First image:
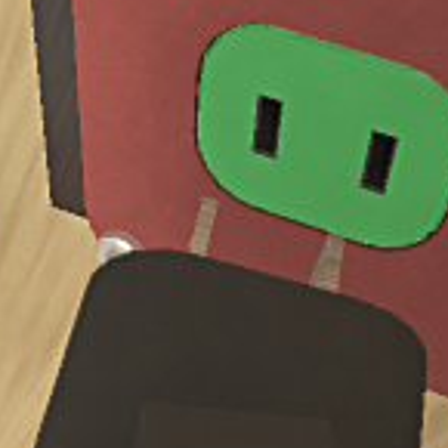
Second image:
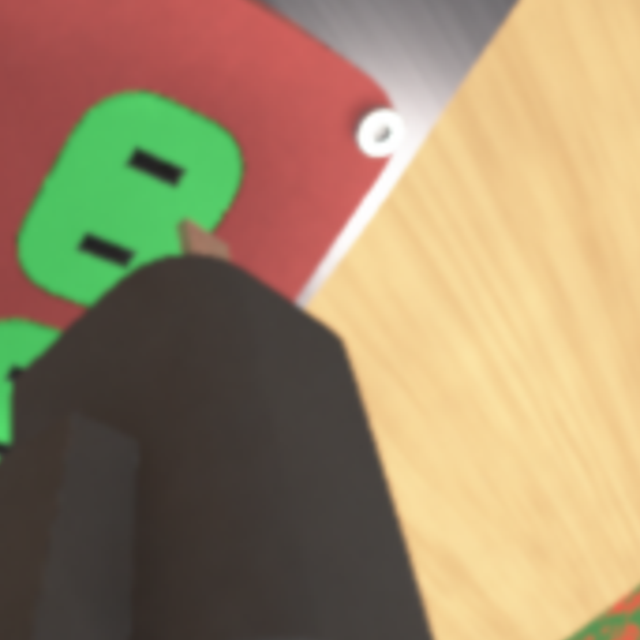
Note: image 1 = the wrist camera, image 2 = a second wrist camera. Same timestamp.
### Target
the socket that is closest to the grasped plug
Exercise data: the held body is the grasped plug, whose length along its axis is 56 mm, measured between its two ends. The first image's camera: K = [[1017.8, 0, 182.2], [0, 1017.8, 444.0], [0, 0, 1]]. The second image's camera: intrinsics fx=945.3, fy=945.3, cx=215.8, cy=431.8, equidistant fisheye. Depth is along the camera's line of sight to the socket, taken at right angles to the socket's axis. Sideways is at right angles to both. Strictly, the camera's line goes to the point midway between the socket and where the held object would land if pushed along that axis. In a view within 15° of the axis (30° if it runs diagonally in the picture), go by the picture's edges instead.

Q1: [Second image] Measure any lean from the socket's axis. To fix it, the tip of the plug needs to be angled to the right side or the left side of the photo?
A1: It needs to be angled to the left side.
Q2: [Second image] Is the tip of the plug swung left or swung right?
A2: It's swung right.
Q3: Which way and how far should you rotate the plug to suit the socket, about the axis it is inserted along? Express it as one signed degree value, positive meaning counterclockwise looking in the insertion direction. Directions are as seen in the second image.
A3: +9.2°
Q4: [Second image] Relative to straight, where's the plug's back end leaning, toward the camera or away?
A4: It's leaning away from the camera.
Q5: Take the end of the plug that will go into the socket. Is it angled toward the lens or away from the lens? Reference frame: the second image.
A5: Toward the lens
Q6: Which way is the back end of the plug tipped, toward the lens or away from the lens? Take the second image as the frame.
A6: Away from the lens
